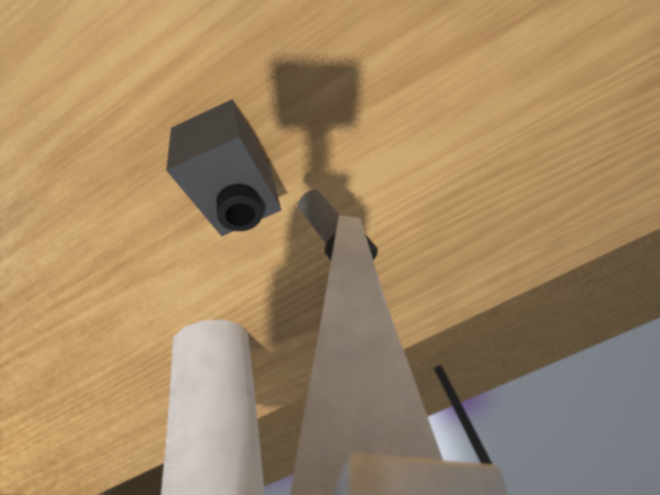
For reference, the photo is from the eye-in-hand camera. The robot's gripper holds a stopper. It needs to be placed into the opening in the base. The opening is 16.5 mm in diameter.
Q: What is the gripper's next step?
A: Tilt the stopper's back end 19° to the left and 14° nearer to the camera, pivoting on its tip. Move the stopper 38.3 mm to the left and 7.5 mm further from the camera. Then slide it straight in.

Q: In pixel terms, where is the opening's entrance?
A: [240, 215]

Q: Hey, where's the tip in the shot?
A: [308, 199]

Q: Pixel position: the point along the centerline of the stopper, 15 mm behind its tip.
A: [324, 218]

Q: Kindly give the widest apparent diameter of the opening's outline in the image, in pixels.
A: 30

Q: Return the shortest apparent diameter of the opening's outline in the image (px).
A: 23

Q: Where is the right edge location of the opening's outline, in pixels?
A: [254, 212]

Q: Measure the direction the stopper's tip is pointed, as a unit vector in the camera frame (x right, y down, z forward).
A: [-0.56, -0.72, 0.41]

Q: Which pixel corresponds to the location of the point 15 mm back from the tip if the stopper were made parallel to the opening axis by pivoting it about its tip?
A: [315, 217]

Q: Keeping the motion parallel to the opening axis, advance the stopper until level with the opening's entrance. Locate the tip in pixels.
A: [305, 189]
